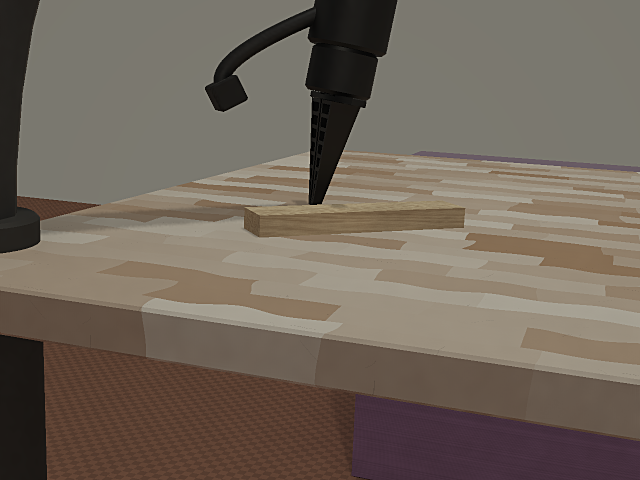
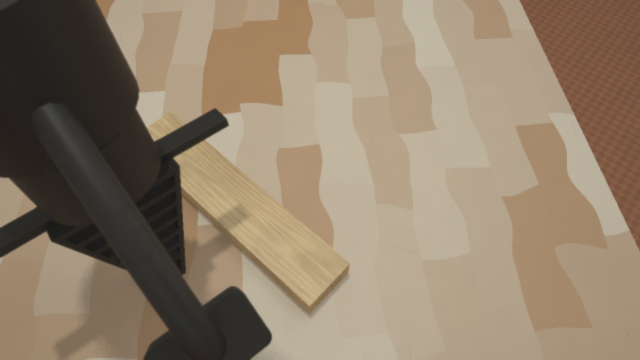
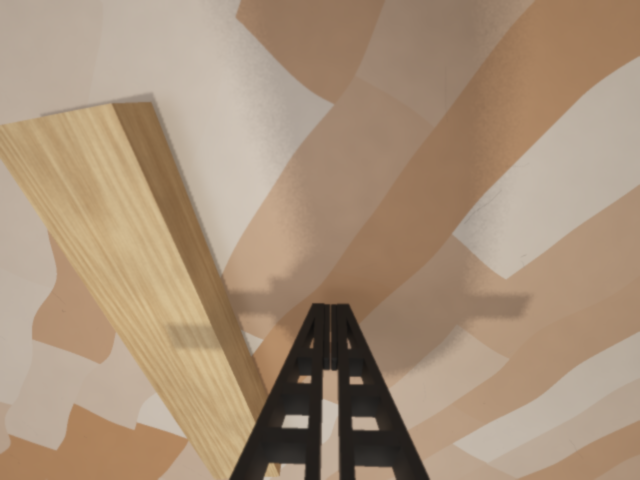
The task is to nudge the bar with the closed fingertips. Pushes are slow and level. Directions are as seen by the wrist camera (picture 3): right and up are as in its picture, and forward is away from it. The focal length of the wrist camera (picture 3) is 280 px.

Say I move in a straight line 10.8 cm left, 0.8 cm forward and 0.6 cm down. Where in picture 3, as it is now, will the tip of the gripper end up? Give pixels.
(71, 319)

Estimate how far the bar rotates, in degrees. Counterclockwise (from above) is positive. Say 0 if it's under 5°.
40

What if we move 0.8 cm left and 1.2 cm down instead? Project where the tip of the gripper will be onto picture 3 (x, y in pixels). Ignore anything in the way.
(310, 339)

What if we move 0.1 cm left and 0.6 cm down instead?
(328, 325)

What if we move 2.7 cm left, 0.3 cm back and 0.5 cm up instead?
(259, 298)

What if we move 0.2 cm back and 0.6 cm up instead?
(330, 295)
